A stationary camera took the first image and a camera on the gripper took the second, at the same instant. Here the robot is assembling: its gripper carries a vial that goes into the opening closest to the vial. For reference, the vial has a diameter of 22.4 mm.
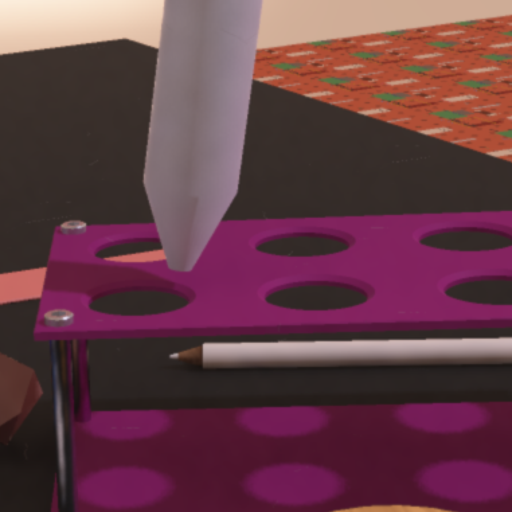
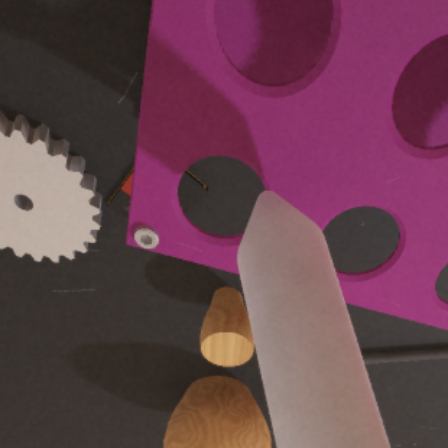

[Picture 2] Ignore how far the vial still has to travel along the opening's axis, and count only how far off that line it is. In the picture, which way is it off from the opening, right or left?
right

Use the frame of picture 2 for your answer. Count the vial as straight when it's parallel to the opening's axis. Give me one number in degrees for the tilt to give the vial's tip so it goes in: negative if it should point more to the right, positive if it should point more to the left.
-9°

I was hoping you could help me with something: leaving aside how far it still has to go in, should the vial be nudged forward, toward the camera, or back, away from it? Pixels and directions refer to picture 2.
back

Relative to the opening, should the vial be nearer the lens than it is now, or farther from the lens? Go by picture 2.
Farther
